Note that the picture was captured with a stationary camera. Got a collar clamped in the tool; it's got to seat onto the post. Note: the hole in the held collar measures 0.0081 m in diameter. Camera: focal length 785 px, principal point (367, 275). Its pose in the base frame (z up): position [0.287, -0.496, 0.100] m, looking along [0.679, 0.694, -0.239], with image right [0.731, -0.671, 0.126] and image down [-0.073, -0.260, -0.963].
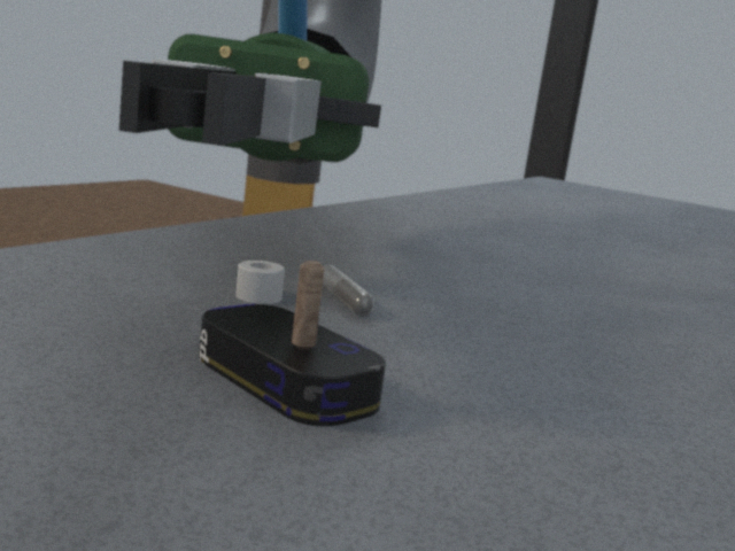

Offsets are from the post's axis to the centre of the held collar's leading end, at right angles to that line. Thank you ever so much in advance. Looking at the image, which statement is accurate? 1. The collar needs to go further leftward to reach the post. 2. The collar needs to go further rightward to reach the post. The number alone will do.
2

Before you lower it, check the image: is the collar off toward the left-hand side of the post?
Yes

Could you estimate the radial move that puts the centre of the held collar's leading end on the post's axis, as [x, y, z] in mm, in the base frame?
[29.5, -32.9, 0.0]

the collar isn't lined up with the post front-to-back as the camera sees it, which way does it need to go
forward, toward the camera

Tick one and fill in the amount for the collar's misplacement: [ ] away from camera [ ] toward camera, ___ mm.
Away from camera, 10.1 mm

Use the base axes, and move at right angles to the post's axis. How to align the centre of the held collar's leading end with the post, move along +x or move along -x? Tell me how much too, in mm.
+x, 29.5 mm

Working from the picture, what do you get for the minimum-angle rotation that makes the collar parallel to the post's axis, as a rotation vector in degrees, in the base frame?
[1, 1, 0]
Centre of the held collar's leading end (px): (182, 123)
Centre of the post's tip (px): (312, 262)
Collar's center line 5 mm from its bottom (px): (182, 106)
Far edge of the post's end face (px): (312, 260)
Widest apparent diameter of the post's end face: 15 px
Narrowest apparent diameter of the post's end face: 3 px
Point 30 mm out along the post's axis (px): (323, 165)
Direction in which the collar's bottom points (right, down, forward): [-0.10, 0.97, 0.24]

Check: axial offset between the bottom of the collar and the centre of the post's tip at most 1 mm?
No
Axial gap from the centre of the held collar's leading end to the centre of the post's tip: 36.6 mm
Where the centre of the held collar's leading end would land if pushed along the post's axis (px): (173, 242)
